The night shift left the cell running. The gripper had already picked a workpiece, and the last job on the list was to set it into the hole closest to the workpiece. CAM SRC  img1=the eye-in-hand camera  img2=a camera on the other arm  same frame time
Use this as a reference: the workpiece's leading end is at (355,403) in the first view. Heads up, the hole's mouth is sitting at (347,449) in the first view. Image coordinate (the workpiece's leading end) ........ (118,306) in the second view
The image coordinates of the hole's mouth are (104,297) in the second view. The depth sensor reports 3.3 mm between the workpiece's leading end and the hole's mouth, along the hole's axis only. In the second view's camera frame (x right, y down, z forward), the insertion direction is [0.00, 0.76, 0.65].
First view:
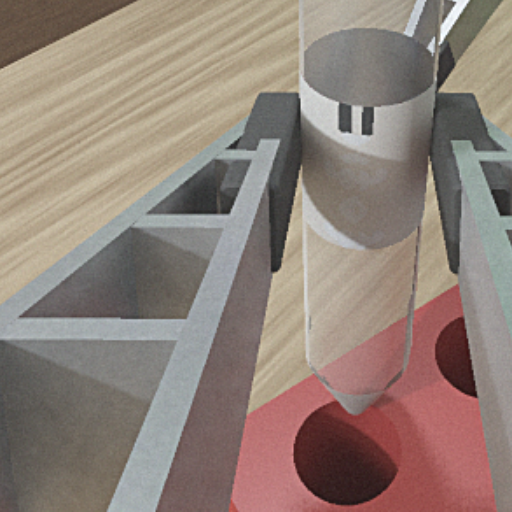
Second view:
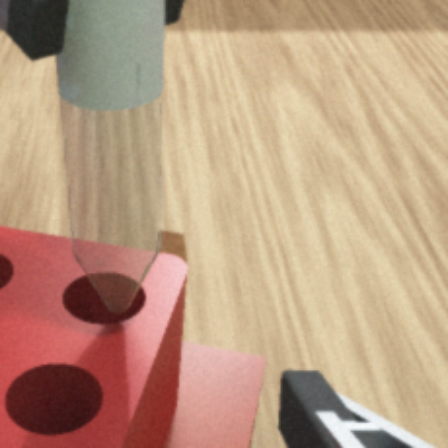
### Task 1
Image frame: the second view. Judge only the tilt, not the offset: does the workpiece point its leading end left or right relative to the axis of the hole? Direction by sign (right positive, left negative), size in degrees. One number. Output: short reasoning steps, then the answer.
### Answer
Leading end at (118,306)
50 mm back along its center line: (112,141)
If it were straight, that would be at (117,139)
The difference has a component of 4.9 px left
At about 4.36 px/mm, that's 4.9 / 4.36 = 1.1 mm
Its top leans asin(1.1 / 50) = 1° that way, so its leading end points right
Final answer: +1
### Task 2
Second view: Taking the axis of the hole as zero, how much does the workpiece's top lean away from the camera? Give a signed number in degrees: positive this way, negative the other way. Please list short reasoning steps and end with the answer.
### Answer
If it were straight, the workpiece would be seen about 50° from end-on
It's seen about 49° from end-on
Its top leans 50 - 49 = 1° towards the camera, so its leading end points away from the camera
Final answer: -1
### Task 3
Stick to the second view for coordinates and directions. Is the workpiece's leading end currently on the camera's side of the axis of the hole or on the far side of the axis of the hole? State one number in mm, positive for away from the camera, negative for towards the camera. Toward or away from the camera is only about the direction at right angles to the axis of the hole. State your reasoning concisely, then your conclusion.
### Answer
The second view: leading end at (118,306), hole at (104,297)
The first view: leading end at (355,403), hole at (347,449)
Let g be the gap along the axis, d the offset away from the second view's camera, and s the offset to the right in the second view
s ≈ 3.9 mm
In the second view it looks -2.7 mm out along the axis: 0.78 g + 0.63 d - 0.01 s = -2.7
In the first view it looks 9.4 mm out along the axis: 0.5 g - 0.68 d + 0.54 s = 9.4
Solving: g = 3.3 mm, d = -8.3 mm
Final answer: -8.3
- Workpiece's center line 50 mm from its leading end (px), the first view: (361,251)
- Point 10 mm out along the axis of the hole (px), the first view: (346,423)
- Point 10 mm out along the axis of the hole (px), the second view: (103,269)
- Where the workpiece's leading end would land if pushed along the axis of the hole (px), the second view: (118,315)
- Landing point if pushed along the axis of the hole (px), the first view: (355,411)
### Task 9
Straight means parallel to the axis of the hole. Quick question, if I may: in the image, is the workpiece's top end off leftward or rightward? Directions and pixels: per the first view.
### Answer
It is off 2° rightward.
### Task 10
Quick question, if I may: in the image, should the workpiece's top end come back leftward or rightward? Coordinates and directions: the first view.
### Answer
It should come back 2° leftward.
